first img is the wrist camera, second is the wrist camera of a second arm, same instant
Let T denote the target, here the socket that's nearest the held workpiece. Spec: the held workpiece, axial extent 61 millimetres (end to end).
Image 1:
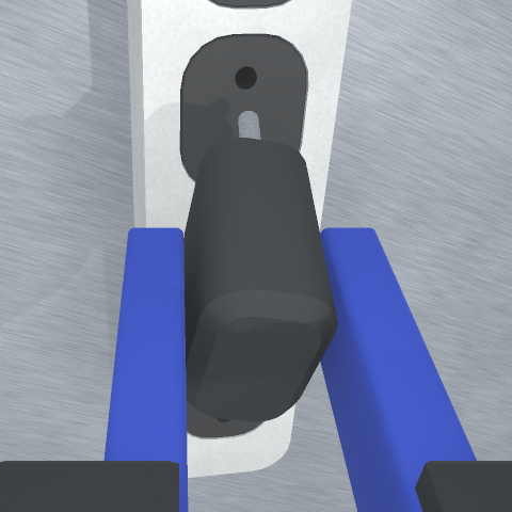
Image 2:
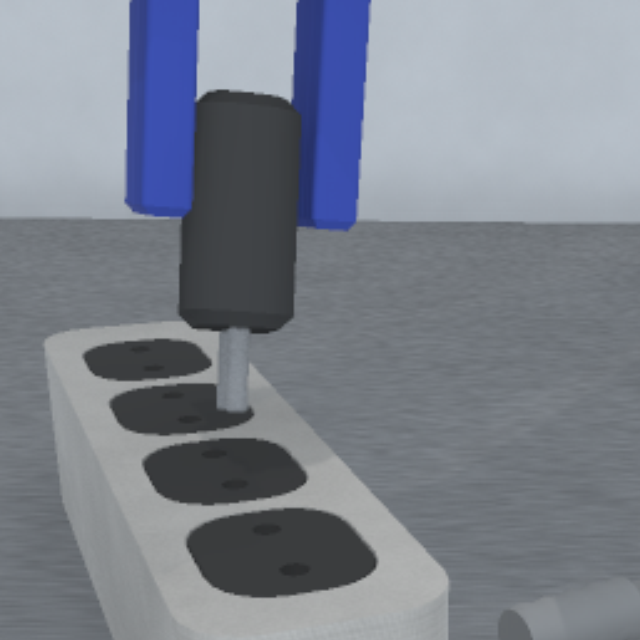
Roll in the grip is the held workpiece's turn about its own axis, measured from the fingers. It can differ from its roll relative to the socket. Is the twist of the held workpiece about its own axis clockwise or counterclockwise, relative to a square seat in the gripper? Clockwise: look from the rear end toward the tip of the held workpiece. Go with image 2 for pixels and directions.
Clockwise
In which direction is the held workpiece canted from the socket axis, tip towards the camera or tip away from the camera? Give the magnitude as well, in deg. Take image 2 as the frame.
Towards, 17 degrees
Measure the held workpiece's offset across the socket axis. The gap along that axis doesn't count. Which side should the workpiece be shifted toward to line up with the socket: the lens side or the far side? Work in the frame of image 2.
the lens side
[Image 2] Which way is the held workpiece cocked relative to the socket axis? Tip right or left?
Left
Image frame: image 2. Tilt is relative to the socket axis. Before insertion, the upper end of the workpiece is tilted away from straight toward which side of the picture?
Right
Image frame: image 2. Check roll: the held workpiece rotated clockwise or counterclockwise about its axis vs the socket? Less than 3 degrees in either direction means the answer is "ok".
Clockwise
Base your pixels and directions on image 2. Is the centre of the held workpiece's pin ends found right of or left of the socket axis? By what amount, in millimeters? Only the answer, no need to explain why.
Right, 2.2 mm
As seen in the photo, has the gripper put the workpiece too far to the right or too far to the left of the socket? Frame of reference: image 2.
It has put it too far to the right.
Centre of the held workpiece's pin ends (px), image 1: (238, 154)
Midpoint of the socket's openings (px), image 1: (243, 118)
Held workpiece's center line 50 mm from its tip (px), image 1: (250, 320)
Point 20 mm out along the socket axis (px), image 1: (264, 145)
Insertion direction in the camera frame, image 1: [-0.14, -0.51, 0.85]
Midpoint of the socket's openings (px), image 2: (224, 468)
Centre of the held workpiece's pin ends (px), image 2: (231, 411)
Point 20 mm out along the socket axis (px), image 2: (217, 375)
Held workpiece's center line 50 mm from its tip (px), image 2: (240, 164)
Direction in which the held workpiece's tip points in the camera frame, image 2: [-0.05, 0.99, 0.10]
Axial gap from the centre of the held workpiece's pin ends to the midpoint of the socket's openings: 10.5 mm
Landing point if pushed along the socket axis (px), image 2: (234, 458)
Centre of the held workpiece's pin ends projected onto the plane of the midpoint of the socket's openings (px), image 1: (228, 139)
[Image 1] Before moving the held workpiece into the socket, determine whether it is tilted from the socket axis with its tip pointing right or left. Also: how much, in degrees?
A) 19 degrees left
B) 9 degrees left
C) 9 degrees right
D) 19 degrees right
C
